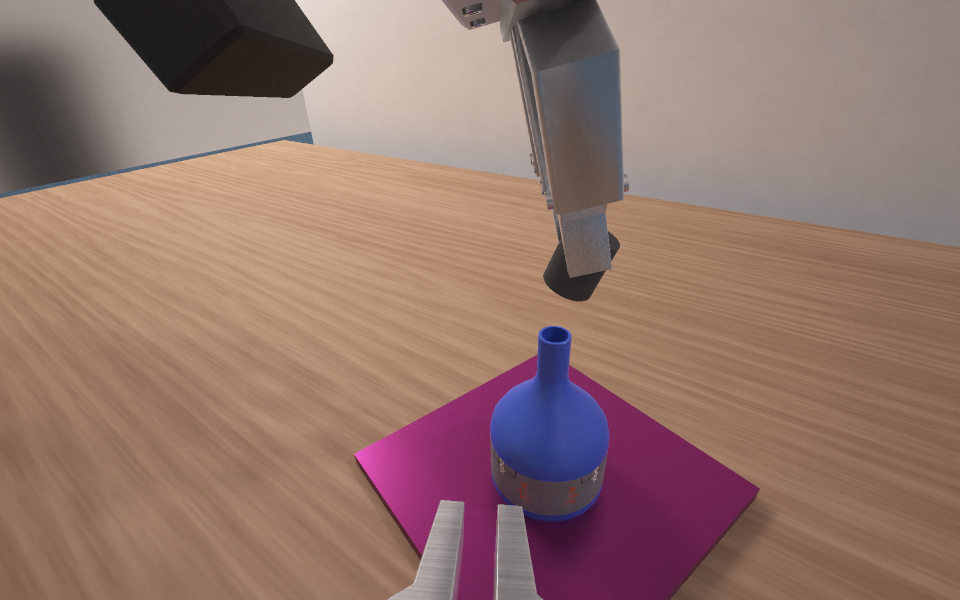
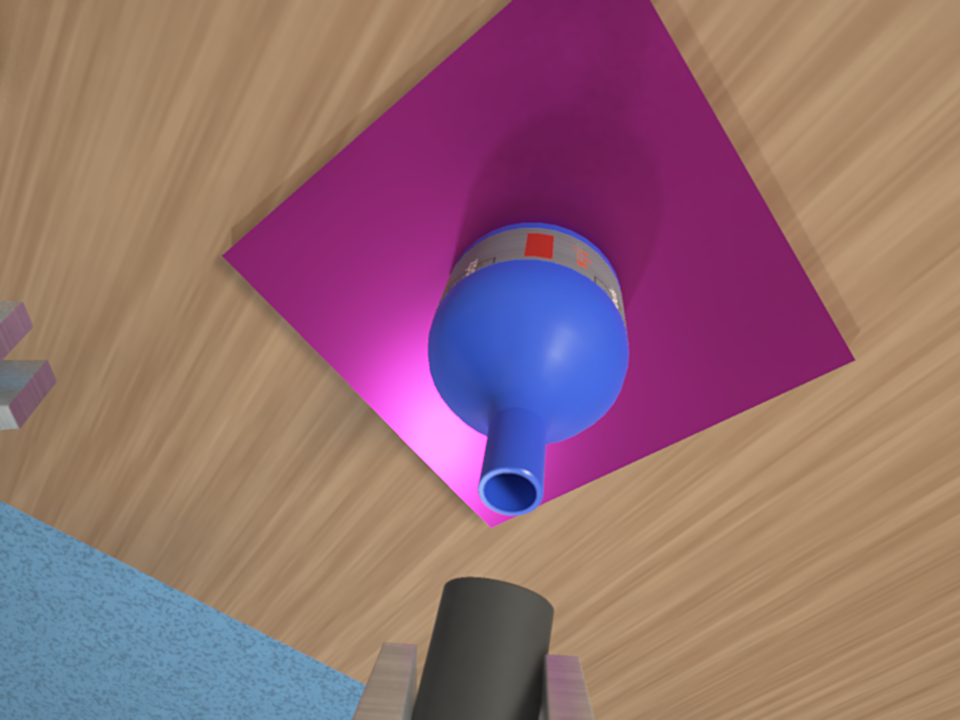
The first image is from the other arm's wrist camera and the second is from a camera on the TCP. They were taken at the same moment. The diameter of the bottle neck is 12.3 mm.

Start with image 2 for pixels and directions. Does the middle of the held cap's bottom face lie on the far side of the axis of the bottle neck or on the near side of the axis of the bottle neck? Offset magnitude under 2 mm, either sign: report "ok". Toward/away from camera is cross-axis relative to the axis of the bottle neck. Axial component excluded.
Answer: Far side
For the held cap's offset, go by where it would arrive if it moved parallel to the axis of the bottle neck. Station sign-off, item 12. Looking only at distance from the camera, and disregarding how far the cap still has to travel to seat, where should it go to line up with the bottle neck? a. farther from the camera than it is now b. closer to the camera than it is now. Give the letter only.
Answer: b
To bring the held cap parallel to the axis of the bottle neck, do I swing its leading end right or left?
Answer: Left
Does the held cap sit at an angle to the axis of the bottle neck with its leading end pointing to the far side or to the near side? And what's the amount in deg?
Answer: Near side, 20°
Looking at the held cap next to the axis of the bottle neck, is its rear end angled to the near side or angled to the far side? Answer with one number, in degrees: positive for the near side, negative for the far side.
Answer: -20
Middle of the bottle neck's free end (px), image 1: (554, 334)
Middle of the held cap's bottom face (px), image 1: (566, 285)
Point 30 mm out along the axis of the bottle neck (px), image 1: (559, 262)
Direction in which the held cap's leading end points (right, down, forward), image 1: [-0.32, 0.77, 0.56]
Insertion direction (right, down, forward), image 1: [0.03, 0.86, 0.50]
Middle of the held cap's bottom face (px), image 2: (498, 598)
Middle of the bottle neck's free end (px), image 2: (510, 492)
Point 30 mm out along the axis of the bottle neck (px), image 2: (492, 637)
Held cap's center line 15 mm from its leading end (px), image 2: (478, 700)
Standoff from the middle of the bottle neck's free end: 20.9 mm
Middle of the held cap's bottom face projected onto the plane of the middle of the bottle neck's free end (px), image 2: (509, 504)
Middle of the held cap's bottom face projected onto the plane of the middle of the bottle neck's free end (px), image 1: (562, 334)
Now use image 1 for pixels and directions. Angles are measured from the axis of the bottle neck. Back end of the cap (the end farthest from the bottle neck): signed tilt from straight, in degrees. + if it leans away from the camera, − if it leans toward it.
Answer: -2°
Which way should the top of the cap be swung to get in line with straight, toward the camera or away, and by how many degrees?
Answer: Away from the camera, 2°
